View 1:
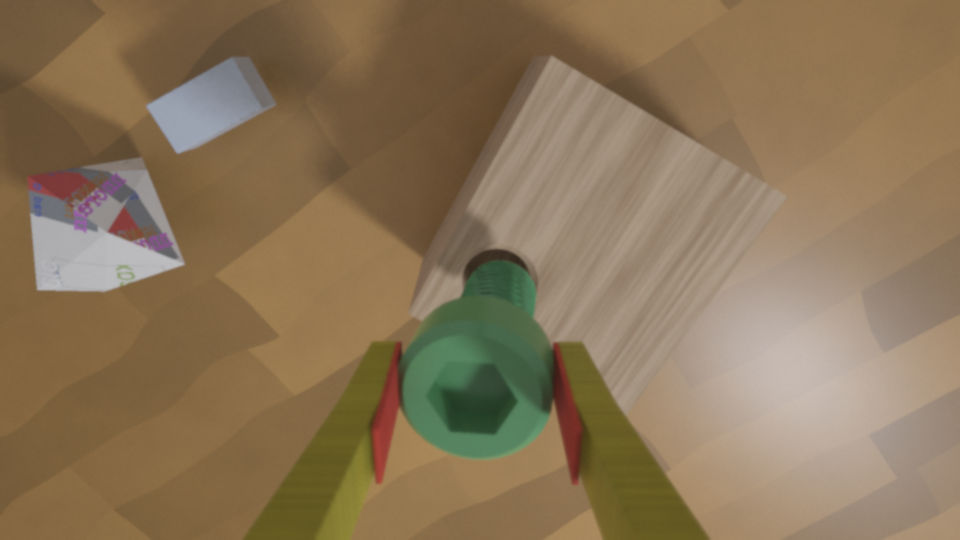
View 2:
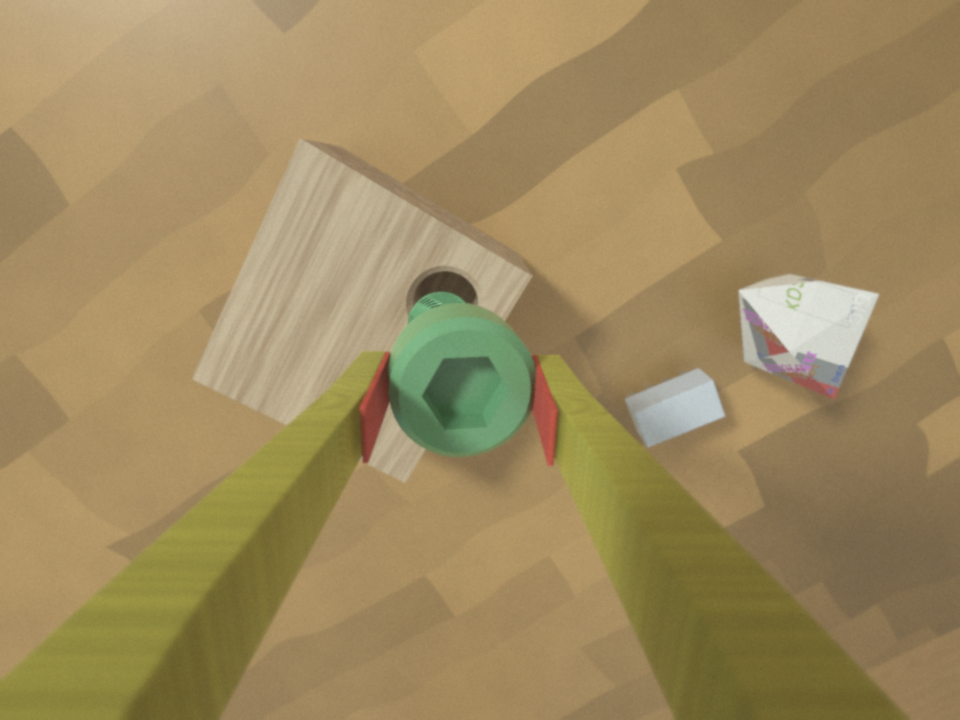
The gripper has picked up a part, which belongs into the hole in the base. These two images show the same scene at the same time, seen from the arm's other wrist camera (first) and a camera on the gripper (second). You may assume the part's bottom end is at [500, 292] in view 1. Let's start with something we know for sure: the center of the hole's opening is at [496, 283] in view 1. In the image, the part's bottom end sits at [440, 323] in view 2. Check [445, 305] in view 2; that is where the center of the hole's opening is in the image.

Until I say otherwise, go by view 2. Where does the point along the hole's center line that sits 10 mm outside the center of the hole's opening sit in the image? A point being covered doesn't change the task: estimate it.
[444, 312]

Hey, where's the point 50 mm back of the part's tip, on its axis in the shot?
[462, 384]

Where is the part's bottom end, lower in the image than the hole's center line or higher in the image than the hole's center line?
lower

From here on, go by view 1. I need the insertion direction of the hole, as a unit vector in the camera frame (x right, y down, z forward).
[0.00, -0.34, 0.94]

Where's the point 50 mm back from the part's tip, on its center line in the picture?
[475, 384]

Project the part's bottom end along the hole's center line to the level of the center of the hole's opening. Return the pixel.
[499, 276]

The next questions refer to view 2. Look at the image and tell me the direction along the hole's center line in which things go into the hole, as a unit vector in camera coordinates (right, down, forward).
[-0.03, -0.33, 0.94]

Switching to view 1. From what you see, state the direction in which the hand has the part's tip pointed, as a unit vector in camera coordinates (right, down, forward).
[0.14, -0.33, 0.93]

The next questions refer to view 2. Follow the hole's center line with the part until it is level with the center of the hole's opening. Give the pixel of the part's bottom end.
[442, 312]

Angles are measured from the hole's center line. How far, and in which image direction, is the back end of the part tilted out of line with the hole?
8° to the right

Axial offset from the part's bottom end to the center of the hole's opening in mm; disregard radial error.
13 mm

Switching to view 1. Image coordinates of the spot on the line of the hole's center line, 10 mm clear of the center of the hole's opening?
[497, 296]

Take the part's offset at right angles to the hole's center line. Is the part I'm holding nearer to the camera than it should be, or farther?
It's nearer than it should be.

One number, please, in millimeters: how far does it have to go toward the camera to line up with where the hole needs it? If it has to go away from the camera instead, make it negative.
-2 mm
